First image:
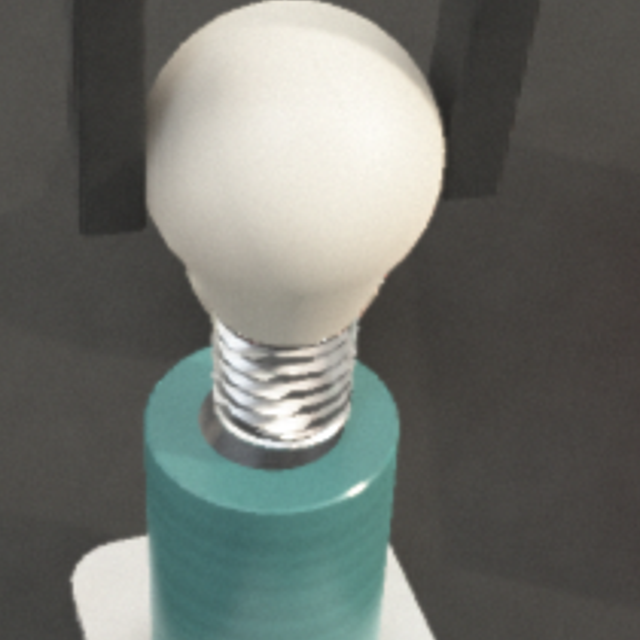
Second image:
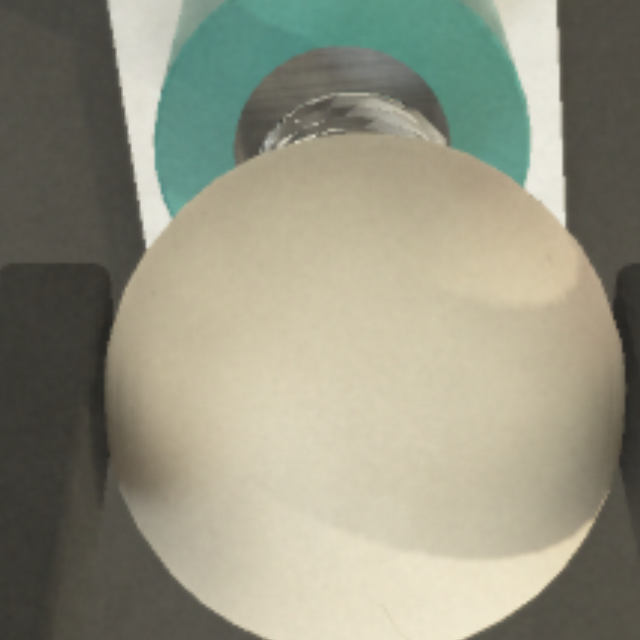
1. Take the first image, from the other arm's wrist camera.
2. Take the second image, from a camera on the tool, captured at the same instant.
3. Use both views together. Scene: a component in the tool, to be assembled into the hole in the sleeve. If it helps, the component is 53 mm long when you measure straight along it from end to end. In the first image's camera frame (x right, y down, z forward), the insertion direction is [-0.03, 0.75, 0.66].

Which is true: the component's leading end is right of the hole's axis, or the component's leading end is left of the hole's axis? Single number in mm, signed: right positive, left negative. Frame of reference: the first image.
+1.1
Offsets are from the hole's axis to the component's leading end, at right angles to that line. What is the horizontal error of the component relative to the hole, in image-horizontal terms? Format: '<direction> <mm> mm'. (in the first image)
right 1.1 mm
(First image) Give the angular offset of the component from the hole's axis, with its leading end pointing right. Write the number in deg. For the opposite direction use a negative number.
0
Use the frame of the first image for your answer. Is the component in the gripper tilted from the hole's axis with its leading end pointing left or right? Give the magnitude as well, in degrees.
0 deg
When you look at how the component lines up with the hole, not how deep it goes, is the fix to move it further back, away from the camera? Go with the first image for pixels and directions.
Yes
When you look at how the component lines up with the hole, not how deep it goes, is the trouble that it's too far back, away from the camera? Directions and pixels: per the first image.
No
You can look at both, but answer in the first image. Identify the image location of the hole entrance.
(271, 418)
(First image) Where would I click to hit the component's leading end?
(281, 405)
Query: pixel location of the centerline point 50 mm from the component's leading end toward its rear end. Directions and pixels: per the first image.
(294, 49)
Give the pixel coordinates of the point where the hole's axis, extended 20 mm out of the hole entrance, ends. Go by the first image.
(275, 292)
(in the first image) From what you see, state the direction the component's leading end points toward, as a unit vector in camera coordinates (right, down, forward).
[-0.03, 0.75, 0.66]
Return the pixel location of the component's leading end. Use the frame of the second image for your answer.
(353, 186)
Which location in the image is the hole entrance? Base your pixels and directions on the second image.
(342, 152)
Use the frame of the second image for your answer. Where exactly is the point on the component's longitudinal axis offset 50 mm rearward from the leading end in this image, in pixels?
(369, 503)
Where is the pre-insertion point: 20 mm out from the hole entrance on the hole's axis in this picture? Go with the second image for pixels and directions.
(346, 246)
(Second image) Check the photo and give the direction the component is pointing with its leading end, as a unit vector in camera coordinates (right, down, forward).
[0.00, -0.47, 0.88]
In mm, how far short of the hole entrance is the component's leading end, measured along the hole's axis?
3.6 mm
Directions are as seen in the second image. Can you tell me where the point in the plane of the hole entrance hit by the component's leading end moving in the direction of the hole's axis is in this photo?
(352, 171)
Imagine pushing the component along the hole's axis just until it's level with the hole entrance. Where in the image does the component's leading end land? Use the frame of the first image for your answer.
(281, 426)
